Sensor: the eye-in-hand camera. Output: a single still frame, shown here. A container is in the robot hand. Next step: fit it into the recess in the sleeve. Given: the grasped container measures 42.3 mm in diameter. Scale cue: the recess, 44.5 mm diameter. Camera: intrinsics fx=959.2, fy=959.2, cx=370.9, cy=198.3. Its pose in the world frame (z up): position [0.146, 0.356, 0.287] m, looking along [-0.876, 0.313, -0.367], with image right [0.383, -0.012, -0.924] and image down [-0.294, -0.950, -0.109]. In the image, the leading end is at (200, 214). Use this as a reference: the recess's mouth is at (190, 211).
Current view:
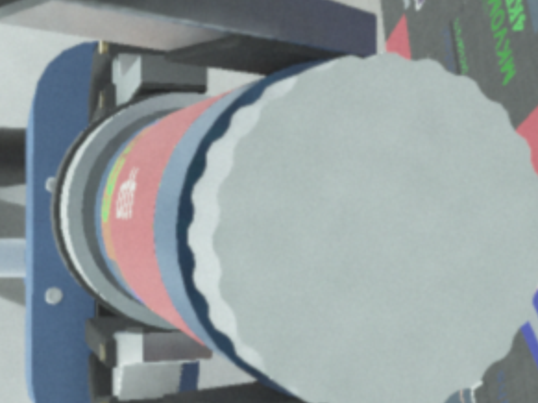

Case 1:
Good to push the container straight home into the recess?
Yes. It's lined up and straight, so push it straight in.

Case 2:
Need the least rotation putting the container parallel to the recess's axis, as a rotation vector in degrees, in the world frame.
[0, 0, 0]

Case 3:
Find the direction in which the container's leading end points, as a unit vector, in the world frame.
[-0.95, 0.30, 0.01]

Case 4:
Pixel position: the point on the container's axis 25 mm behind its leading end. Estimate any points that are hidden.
(230, 217)

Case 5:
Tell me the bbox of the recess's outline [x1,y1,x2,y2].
[82, 107, 289, 315]

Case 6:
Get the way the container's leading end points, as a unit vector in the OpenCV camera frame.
[-0.38, -0.01, 0.92]

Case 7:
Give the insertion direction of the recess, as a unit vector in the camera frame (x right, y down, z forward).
[-0.38, -0.01, 0.92]

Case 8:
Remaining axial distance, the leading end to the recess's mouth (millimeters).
Unclear from nearly end-on: about 7 to 28 mm. A look from the side would help.

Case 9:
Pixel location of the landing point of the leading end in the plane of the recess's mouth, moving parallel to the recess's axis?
(191, 213)
